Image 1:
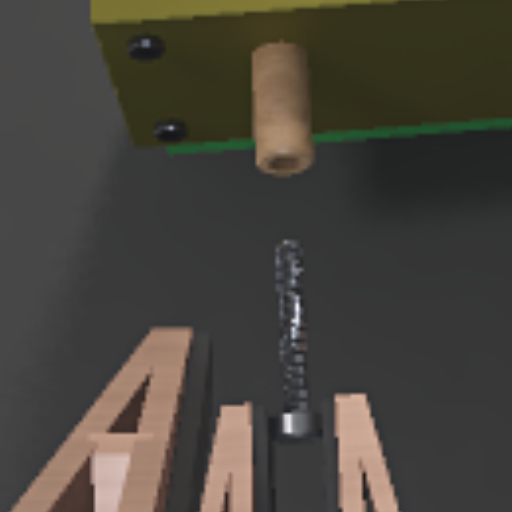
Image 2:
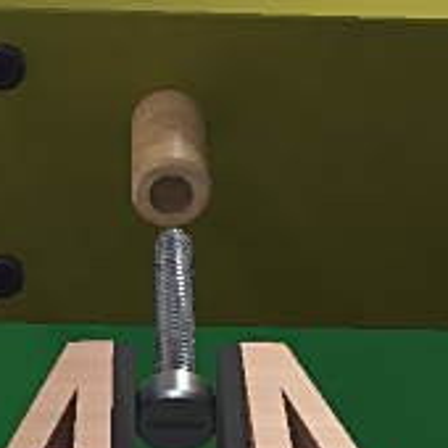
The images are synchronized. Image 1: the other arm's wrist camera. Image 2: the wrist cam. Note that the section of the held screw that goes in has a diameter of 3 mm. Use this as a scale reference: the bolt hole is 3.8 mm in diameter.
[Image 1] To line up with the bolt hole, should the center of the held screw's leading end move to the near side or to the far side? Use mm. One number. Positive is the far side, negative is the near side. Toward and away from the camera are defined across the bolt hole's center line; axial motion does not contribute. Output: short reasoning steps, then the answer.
Image 1: tip at [288, 245], bolt hole at [284, 163]
Image 2: tip at [174, 244], bolt hole at [170, 195]
Let g be the gap along the axis, d the offset away from image 1's camera, and s the offset to the right in image 1
s ≈ 0.0 mm
In image 1 it looks 9.0 mm out along the axis: 0.9 g + 0.44 d = 9.0
In image 2 it looks 3.8 mm out along the axis: 0.45 g + 0.88 d + 0.11 s = 3.8
Solving: g = 10.5 mm, d = -1.1 mm
Final answer: 1.1
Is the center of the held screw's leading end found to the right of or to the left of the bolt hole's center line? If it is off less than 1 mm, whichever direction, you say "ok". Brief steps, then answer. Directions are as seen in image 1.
Tip at [288, 245], bolt hole at [284, 163]
Gap along the axis ≈ 10.5 mm
Pushed straight in, it lands at [284, 159]
Its miss has a component of 0.2 px left
Scale that way ≈ 8.75 px/mm
Offset = 0.2 / 8.75 = 0.0 mm
Final answer: ok
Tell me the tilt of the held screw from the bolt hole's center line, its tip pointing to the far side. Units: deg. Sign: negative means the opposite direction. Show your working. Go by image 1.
If it were straight, the held screw would be seen about 67° from end-on
It's seen about 74° from end-on
Its tail end leans 74 - 67 = 7° to the far side, so its tip points to the near side
Final answer: -7
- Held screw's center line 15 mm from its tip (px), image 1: [295, 380]
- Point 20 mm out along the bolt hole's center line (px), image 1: [293, 329]
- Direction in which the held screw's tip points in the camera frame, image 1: [-0.08, -0.91, 0.41]
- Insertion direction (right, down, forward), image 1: [-0.09, -0.85, 0.52]
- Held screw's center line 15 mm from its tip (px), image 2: [175, 365]
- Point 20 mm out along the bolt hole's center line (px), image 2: [175, 318]
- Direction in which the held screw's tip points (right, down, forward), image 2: [-0.04, -0.45, 0.89]
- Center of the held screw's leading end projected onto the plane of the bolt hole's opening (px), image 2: [171, 183]
